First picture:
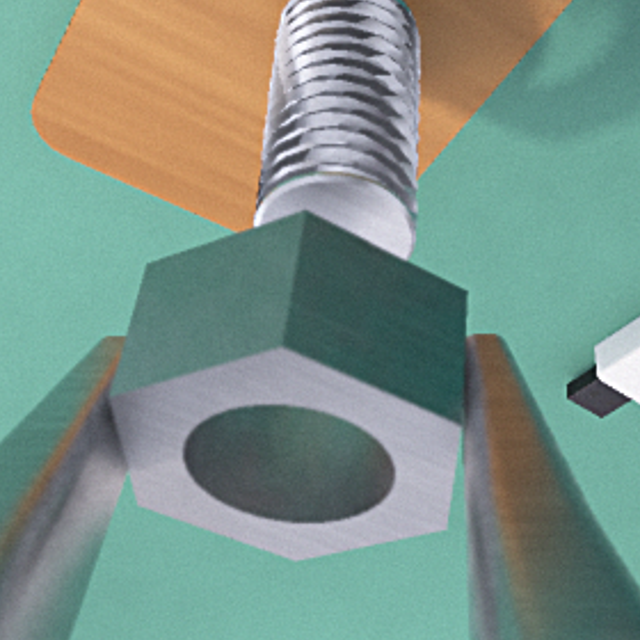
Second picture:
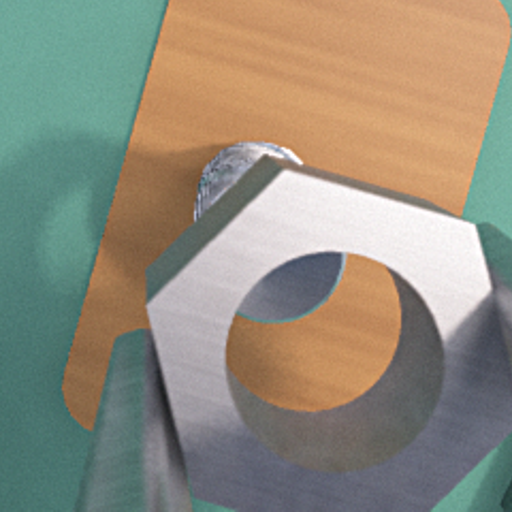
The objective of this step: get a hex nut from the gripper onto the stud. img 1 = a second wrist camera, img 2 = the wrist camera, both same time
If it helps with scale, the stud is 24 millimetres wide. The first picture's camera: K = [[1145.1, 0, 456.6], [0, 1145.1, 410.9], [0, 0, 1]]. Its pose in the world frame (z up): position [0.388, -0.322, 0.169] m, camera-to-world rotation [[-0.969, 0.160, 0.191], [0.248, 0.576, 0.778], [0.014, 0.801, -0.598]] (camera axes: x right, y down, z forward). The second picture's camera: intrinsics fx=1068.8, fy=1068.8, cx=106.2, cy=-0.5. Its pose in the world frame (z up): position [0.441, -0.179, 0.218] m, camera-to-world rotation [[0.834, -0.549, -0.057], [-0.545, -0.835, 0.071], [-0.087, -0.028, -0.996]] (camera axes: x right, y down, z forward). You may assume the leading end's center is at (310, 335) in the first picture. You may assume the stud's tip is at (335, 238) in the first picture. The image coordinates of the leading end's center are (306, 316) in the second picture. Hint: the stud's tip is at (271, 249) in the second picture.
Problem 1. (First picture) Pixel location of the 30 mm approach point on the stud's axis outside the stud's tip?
(323, 406)

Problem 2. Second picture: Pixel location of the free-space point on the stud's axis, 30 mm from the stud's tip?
(287, 298)

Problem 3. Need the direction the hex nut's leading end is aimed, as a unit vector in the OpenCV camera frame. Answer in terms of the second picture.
[0.03, 0.05, 1.00]

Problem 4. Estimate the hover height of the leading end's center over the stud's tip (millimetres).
22.4 mm

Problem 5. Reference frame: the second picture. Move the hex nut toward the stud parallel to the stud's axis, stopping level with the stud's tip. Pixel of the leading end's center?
(292, 277)

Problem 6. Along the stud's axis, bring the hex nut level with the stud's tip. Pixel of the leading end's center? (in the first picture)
(320, 213)

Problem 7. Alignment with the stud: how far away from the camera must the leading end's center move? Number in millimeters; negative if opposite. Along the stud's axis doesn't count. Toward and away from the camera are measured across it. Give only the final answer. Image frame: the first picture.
+4.7

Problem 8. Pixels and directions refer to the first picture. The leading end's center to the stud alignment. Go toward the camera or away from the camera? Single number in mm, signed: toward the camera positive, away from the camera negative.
-4.7

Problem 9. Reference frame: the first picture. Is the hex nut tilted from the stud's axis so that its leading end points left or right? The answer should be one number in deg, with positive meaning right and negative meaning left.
+3

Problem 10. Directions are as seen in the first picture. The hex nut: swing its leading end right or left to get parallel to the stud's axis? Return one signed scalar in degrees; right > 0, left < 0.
-3

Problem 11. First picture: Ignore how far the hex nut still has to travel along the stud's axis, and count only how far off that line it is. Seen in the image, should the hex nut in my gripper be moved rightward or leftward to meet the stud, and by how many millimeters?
Rightward, 2.3 mm

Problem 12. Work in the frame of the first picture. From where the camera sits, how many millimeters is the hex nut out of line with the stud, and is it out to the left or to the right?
2.3 mm, to the left
